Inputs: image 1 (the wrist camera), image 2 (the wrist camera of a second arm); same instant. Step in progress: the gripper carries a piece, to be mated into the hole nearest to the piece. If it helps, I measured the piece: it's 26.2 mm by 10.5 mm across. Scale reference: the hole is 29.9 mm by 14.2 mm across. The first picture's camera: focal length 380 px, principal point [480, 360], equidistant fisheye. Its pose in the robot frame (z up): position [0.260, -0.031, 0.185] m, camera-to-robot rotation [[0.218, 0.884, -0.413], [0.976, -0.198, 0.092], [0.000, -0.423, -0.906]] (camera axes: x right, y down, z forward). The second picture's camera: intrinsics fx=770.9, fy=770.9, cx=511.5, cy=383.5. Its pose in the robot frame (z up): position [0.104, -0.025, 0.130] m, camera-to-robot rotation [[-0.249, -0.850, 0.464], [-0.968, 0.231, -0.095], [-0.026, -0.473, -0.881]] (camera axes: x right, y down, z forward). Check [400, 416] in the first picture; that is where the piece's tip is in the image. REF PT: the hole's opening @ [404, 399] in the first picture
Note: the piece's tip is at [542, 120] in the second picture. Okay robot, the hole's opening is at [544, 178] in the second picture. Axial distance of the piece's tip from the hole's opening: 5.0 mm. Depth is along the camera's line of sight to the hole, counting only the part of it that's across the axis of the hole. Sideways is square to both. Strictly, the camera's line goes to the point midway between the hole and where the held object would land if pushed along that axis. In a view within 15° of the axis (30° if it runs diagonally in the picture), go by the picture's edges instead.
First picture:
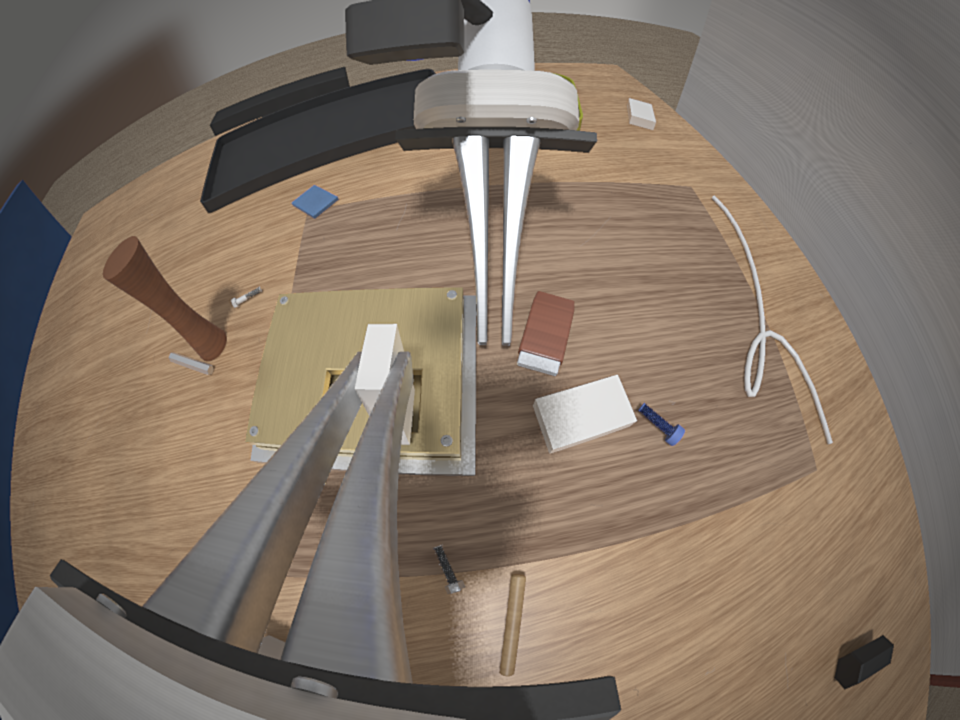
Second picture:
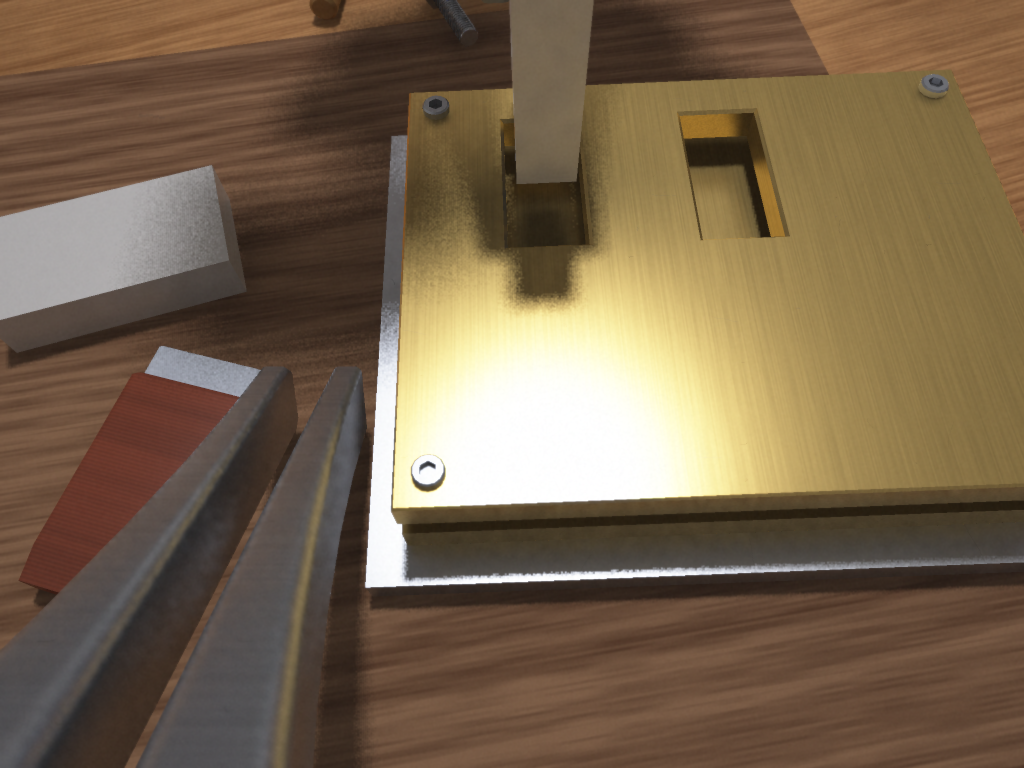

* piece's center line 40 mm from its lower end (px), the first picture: [380, 365]
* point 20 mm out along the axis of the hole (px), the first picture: [395, 383]
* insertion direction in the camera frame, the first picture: [0.00, 0.42, 0.91]
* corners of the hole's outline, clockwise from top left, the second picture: [503, 121], [577, 117], [589, 242], [507, 245]
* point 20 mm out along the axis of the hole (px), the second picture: [545, 89]
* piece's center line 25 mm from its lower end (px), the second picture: [545, 13]
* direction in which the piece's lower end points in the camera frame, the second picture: [0.02, 0.32, 0.95]
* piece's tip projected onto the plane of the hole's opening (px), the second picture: [542, 141]
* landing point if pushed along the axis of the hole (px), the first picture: [402, 419]
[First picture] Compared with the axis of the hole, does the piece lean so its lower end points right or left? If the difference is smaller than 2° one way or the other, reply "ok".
left
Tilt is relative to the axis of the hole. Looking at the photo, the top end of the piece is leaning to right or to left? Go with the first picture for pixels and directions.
right
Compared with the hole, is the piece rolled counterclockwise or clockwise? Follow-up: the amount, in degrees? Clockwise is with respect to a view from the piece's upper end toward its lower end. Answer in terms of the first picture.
0°
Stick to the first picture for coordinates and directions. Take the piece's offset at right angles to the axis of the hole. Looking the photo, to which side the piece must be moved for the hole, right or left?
Right
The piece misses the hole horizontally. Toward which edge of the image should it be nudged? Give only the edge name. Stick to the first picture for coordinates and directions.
right
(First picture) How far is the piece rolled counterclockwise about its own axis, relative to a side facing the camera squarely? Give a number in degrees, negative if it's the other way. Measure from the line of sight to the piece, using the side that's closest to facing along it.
-26
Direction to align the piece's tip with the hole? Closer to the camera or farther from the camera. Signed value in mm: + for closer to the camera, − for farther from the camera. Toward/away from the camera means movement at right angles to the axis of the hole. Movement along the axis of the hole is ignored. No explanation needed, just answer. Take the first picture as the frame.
-7.5
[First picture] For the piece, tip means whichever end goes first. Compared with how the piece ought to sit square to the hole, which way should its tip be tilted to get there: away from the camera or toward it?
Away from the camera
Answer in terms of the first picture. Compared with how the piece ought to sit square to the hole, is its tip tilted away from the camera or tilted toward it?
Toward it
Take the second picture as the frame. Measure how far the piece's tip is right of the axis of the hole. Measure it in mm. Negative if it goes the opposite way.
-0.4
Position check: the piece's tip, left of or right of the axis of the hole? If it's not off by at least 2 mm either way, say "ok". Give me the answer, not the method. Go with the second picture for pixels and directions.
ok
